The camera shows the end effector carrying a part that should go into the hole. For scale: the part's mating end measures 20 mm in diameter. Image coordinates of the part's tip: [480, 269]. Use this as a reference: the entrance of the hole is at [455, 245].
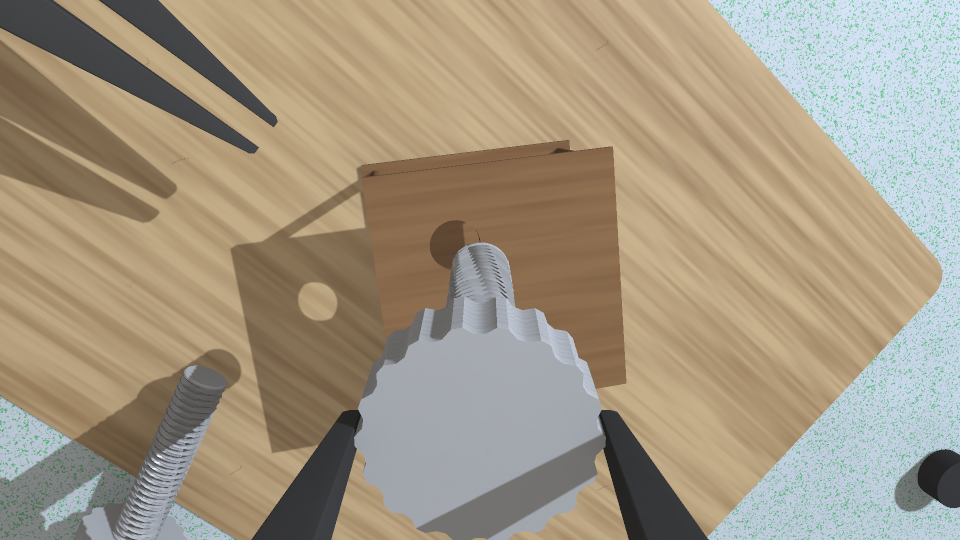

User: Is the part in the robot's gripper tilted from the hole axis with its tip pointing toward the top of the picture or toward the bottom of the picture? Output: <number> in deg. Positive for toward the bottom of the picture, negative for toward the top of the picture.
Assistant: -5.7
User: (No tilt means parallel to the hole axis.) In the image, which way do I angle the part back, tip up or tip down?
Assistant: Tip down
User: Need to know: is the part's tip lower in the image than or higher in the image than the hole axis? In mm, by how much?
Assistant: 0.9 mm higher
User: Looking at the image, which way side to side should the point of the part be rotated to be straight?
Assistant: Left
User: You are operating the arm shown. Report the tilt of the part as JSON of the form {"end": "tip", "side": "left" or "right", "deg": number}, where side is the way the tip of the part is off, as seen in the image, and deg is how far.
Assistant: {"end": "tip", "side": "right", "deg": 9.6}
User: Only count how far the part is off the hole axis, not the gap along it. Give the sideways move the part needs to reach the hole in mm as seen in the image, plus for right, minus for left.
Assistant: -2.5 mm
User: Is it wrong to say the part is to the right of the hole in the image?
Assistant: No
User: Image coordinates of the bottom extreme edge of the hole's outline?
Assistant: [455, 270]
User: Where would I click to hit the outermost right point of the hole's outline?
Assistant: [480, 244]
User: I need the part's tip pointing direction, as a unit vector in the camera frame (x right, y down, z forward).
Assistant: [0.00, -0.33, 0.94]
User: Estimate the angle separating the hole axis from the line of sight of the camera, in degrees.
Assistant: 13.5
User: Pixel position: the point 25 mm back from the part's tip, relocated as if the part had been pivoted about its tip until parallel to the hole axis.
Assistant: [494, 288]
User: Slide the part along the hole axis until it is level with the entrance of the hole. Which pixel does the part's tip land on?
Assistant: [461, 243]
